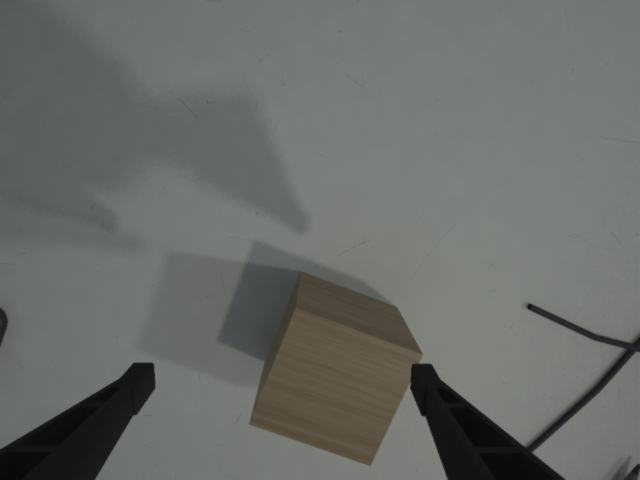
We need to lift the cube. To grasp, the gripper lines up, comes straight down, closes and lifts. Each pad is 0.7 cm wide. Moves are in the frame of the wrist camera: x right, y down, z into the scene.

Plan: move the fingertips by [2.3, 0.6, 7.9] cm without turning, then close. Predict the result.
It's held firmly, and lifts cleanly.

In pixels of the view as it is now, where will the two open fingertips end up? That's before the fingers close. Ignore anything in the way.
[260, 336] and [422, 337]

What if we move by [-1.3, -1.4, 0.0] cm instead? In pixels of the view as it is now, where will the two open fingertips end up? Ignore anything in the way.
[116, 331] and [372, 332]

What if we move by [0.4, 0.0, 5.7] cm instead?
[213, 335] and [393, 336]

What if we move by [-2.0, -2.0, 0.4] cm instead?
[101, 311] and [348, 312]

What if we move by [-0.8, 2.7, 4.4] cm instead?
[177, 406] and [370, 406]

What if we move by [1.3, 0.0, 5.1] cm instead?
[230, 338] and [415, 339]

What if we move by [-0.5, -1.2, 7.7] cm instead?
[205, 302] and [368, 303]

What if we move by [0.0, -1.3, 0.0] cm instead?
[154, 336] and [409, 337]

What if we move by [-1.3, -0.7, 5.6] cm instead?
[175, 321] and [356, 322]
